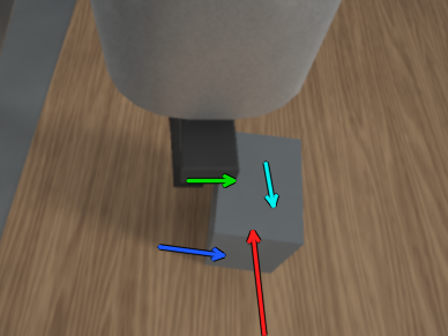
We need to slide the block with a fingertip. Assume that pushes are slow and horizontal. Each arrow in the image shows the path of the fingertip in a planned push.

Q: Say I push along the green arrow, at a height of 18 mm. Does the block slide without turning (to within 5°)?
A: No
